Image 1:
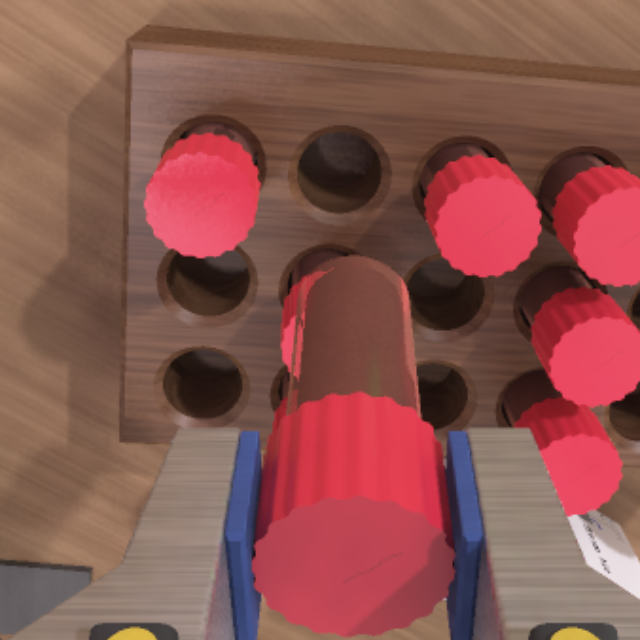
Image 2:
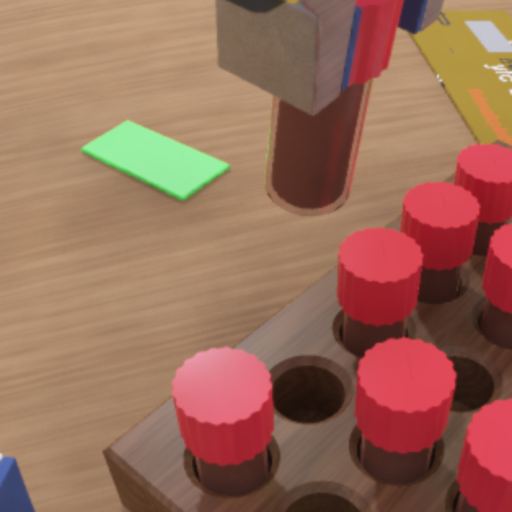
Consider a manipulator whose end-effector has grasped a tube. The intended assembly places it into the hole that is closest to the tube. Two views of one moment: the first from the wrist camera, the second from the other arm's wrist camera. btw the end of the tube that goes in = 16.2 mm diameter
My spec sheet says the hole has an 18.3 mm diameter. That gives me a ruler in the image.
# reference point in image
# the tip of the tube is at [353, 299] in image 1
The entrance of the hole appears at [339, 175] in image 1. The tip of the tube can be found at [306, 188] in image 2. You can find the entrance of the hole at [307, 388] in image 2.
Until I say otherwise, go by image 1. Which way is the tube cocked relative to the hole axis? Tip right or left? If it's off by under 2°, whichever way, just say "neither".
right
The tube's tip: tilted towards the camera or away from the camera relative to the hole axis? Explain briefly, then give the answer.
Tip at [353, 299]
30 mm back along its center line: [353, 450]
If it were straight, that would be at [370, 414]
The difference has a component of 34.8 px away from the camera
At about 7.58 px/mm, that's 34.8 / 7.58 = 4.6 mm
Its tail end leans asin(4.6 / 30) = 9° that way, so its tip points towards the camera
=> towards
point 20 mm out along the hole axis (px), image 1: [345, 206]
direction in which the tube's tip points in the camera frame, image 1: [0.00, -0.47, 0.88]
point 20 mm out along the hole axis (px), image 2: [307, 332]
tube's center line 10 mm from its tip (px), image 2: [312, 149]
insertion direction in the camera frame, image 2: [-0.07, 0.75, 0.66]
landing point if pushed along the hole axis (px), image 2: [306, 391]
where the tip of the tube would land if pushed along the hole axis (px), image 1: [335, 177]
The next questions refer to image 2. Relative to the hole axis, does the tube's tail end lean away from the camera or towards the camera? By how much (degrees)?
8° towards
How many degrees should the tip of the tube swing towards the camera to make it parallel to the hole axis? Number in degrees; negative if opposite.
8
